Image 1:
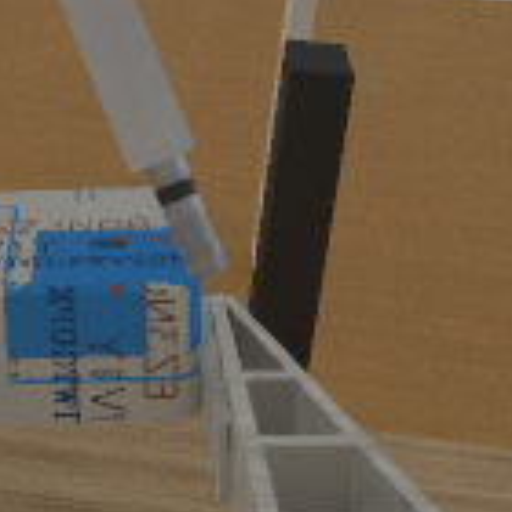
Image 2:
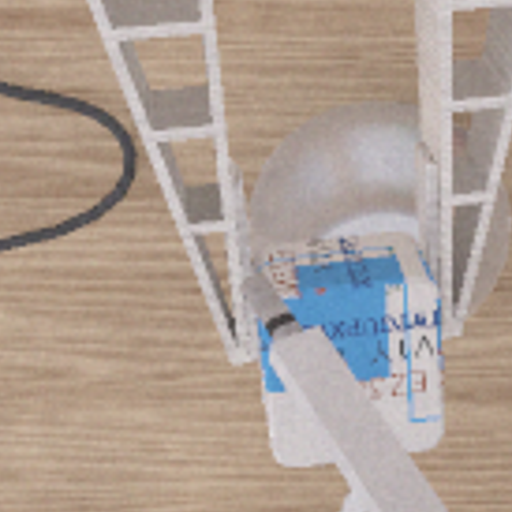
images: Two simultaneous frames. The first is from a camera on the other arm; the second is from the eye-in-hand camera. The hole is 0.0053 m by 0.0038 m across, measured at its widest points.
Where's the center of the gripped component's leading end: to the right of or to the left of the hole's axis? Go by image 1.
right
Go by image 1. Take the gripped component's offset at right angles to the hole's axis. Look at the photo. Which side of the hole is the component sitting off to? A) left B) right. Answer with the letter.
B
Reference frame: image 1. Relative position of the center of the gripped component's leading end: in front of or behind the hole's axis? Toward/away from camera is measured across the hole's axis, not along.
in front
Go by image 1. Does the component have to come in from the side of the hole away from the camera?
No
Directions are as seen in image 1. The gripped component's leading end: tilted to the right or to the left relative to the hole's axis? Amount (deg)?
right, 21°
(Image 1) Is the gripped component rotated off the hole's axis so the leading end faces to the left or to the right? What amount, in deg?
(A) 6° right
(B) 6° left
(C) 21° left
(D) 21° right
D
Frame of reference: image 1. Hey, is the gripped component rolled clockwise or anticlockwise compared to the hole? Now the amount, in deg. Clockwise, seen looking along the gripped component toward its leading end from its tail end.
Hard to tell from this view: probably between 28° clockwise and 8° anticlockwise. I'd look again from closer, or from another side.
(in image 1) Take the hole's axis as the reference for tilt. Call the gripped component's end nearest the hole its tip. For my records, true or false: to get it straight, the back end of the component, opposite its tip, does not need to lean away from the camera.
True
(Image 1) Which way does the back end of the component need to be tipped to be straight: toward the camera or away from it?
The back end needs to be tipped toward the camera.
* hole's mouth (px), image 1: [106, 243]
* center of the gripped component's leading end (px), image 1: [209, 273]
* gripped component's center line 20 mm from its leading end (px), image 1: [147, 122]
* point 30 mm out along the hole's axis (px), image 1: [99, 30]
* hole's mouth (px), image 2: [333, 360]
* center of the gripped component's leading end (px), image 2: [252, 282]
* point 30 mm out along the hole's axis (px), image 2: [358, 456]
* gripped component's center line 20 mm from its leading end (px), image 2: [309, 366]
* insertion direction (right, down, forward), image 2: [-0.18, -0.44, 0.88]
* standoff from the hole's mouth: 3.6 mm
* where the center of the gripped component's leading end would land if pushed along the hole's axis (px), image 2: [251, 272]
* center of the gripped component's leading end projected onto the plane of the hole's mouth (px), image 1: [209, 300]
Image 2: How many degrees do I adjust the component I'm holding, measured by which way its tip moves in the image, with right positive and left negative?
18°
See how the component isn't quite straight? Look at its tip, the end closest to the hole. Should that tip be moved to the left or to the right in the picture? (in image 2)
Right
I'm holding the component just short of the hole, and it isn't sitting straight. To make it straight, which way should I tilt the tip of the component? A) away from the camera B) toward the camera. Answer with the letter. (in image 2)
A
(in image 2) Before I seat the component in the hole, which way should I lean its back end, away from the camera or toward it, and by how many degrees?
Toward the camera, by 24 degrees.
